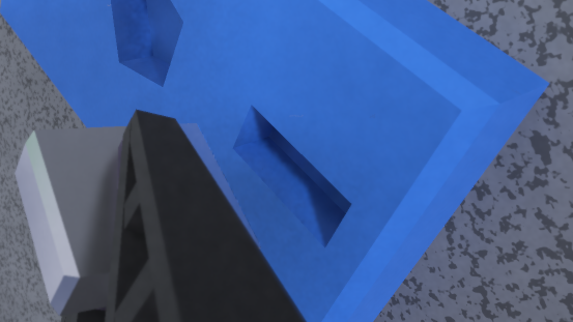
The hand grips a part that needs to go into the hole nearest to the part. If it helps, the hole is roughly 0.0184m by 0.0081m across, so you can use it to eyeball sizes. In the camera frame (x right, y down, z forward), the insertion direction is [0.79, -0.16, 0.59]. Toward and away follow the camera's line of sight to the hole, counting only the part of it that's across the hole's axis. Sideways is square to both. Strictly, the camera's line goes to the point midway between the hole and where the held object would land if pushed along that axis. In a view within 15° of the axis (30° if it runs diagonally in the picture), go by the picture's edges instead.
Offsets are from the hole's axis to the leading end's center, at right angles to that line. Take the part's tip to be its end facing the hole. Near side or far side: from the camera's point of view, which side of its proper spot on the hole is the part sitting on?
Near side
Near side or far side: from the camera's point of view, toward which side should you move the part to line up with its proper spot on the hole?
Far side
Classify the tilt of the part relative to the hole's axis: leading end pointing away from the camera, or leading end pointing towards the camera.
towards
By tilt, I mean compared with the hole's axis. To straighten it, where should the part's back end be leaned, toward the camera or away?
It should be leaned toward the camera.
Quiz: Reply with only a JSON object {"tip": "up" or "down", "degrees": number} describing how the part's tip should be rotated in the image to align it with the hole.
{"tip": "up", "degrees": 12}
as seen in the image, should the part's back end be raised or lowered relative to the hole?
it should be lowered.
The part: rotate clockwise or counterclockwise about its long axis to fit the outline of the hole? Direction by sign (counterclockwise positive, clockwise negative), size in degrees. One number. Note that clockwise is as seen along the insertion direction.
7
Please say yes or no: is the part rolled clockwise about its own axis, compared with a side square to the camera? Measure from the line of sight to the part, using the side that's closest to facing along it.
no
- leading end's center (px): (220, 198)
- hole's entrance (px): (286, 173)
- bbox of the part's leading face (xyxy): [187, 133, 260, 268]
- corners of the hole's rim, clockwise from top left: (251, 104), (351, 204), (325, 248), (232, 148)
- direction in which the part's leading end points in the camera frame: [0.86, 0.01, 0.51]
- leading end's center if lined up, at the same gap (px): (216, 200)
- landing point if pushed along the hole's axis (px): (291, 170)
